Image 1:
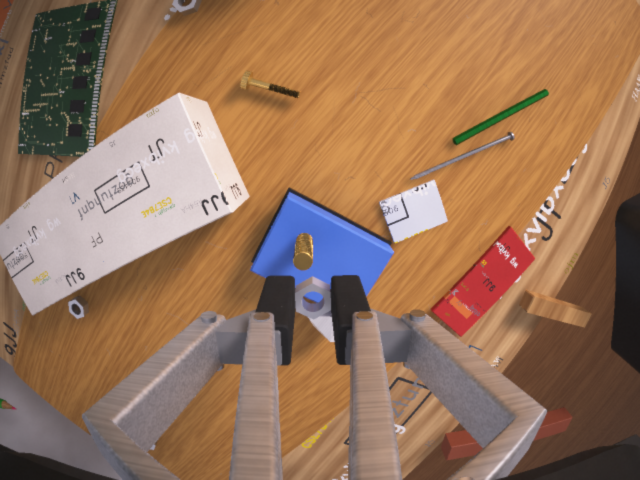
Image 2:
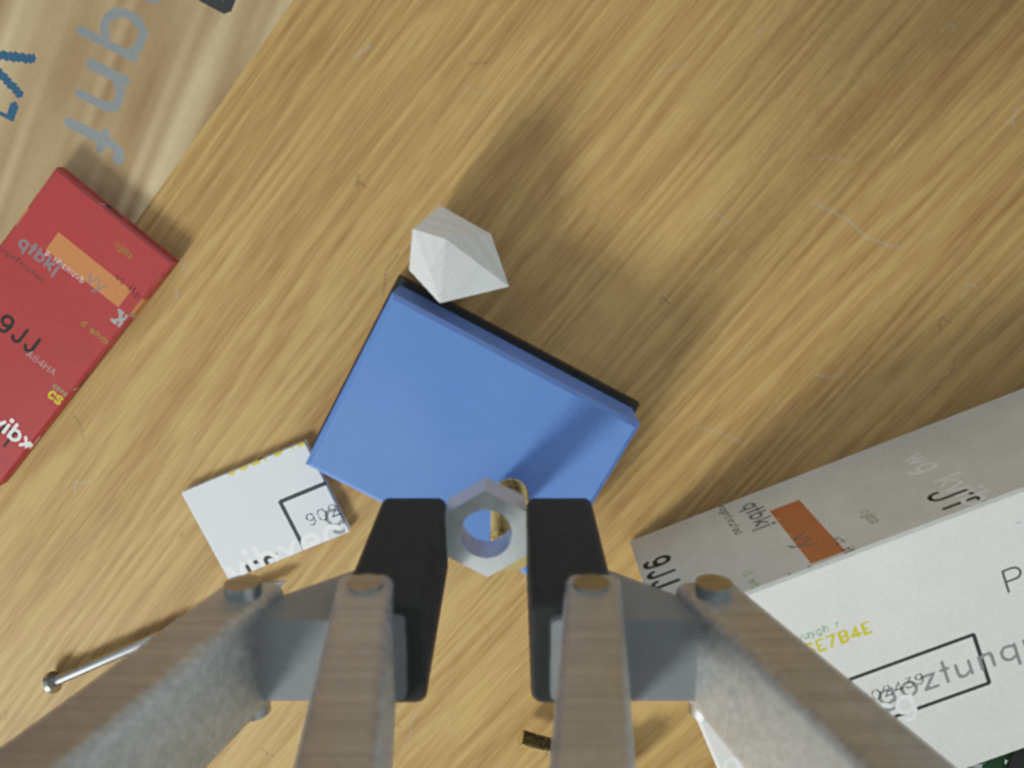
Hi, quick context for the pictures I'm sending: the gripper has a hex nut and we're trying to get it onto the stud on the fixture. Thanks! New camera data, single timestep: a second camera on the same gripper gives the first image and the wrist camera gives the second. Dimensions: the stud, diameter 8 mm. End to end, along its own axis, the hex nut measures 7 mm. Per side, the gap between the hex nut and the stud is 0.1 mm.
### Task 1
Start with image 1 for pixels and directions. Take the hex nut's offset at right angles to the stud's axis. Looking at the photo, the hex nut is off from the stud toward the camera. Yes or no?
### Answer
No
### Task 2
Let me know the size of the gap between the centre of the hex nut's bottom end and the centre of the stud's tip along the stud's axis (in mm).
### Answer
8.0
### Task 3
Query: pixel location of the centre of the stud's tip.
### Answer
(302, 261)
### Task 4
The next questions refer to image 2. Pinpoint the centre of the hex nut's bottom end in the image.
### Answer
(487, 517)
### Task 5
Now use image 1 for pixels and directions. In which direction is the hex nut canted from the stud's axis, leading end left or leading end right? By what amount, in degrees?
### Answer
0 deg
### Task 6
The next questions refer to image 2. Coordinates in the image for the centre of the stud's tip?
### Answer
(510, 553)
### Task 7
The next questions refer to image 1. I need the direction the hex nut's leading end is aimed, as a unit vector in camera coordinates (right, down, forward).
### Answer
[-0.02, -0.29, 0.96]
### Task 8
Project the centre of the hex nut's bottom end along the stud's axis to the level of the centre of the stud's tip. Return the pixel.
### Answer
(312, 285)
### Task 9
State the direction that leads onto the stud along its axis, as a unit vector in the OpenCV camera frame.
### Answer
[-0.02, -0.29, 0.96]
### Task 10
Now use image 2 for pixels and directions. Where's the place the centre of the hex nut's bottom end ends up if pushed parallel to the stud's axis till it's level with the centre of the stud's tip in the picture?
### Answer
(488, 500)
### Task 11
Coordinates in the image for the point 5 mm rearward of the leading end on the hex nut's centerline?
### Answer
(486, 529)
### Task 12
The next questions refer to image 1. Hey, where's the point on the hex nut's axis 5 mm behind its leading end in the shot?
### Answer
(313, 299)
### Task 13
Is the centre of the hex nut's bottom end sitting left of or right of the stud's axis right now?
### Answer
Right
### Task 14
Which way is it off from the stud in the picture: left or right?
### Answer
Right
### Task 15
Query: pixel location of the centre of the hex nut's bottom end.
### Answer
(312, 293)
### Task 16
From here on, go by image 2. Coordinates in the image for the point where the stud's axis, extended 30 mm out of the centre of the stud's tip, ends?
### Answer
(510, 641)
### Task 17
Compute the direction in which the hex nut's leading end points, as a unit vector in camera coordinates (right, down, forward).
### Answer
[0.00, -0.23, 0.97]
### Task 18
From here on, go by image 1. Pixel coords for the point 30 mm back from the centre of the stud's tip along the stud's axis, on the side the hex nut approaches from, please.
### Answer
(300, 294)
